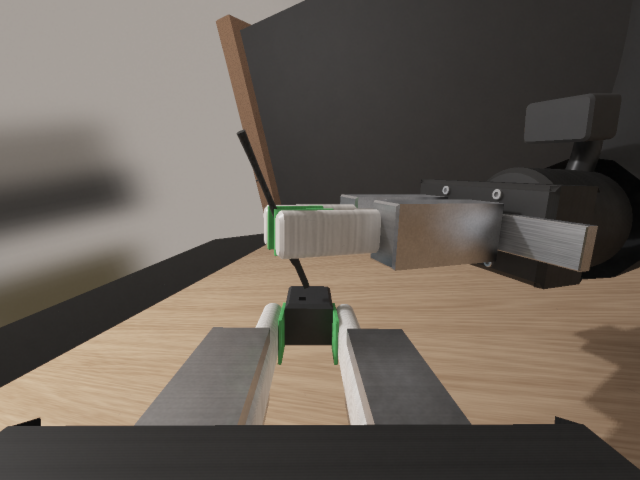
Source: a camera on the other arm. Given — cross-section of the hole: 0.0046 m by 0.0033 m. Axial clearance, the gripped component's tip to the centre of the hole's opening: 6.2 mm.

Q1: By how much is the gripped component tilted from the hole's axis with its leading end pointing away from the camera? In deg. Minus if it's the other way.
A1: +16

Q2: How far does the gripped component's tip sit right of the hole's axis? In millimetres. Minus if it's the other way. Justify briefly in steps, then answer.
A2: Leading end at (306, 285), hole at (302, 298)
Gap along the axis ≈ 6.2 mm
Pushed straight in, it lands at (306, 298)
Its miss has a component of 3.8 px right
Scale that way ≈ 2.21 px/mm
Offset = 3.8 / 2.21 = 1.7 mm
So: +1.7

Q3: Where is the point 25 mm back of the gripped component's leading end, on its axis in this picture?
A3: (286, 239)

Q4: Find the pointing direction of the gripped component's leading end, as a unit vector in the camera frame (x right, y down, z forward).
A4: [0.30, 0.83, 0.46]

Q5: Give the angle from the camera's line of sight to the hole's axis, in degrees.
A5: 69

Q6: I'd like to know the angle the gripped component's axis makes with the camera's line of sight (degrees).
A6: 57

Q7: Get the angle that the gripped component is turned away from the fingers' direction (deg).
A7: 114

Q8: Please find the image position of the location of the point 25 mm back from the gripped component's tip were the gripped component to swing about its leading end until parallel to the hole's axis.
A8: (307, 231)
